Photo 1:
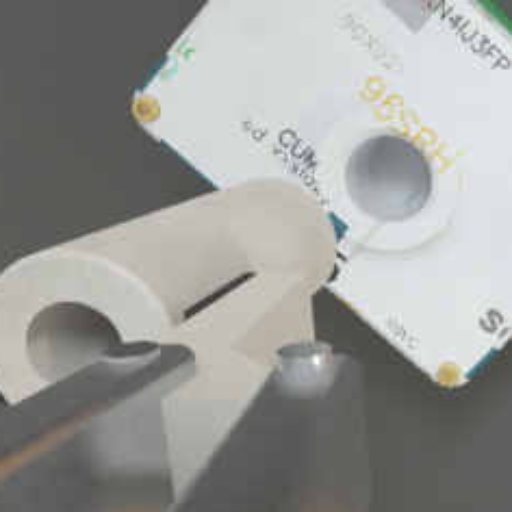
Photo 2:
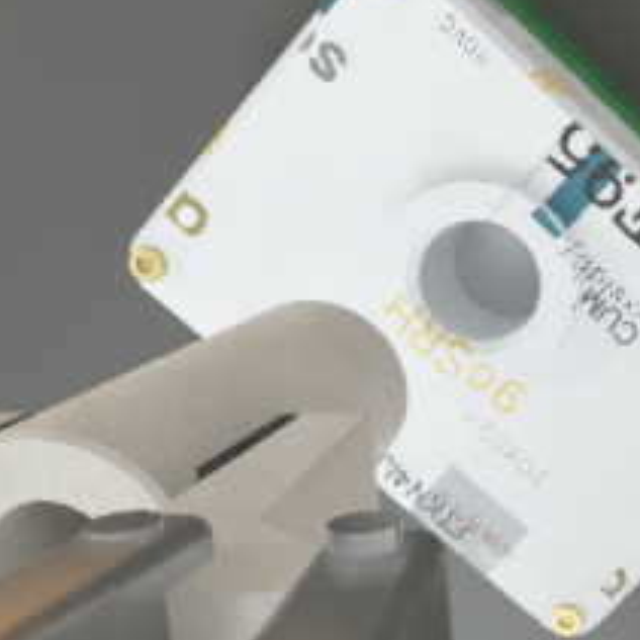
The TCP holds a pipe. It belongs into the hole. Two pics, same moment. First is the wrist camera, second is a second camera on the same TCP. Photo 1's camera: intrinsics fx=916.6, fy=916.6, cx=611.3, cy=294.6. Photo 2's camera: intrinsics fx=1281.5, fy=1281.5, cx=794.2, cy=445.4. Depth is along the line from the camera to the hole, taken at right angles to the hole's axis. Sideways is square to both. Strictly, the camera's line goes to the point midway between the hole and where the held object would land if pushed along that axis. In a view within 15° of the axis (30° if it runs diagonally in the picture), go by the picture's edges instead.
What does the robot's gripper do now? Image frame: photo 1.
It's lined up and straight, so slide it straight in.
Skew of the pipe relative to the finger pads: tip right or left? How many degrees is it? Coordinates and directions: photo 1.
0°
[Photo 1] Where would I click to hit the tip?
[272, 242]
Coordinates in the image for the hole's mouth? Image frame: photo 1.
[386, 180]
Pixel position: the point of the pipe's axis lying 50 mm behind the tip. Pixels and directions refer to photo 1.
[117, 326]
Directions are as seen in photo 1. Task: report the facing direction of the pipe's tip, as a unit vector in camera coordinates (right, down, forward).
[0.01, -0.26, 0.97]
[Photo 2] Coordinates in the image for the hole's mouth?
[477, 283]
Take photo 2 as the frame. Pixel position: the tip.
[318, 389]
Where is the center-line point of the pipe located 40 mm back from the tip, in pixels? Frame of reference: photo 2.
[164, 491]
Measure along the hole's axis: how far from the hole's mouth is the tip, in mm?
80 mm
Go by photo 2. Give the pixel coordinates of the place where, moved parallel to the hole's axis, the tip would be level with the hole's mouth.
[477, 284]
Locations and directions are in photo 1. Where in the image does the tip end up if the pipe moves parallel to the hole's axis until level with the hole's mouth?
[386, 179]
